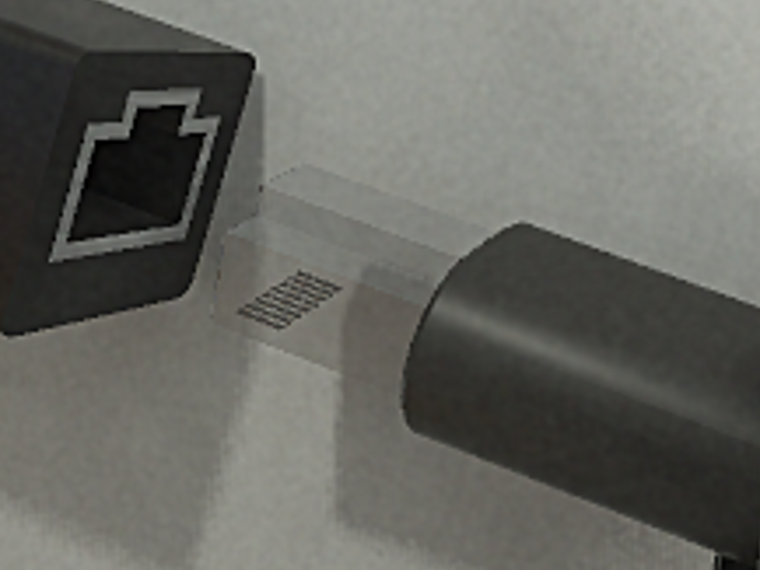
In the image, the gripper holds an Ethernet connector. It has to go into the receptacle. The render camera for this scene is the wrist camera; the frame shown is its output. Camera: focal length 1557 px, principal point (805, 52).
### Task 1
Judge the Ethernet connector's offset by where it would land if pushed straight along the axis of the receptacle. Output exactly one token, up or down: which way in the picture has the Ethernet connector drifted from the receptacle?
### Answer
down
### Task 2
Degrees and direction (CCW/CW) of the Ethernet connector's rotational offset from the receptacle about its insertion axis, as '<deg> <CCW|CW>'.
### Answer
13.7 CCW
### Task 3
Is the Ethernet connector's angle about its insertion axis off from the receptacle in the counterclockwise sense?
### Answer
Yes.
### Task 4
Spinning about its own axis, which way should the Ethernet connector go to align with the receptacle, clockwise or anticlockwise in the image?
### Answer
It should go clockwise.
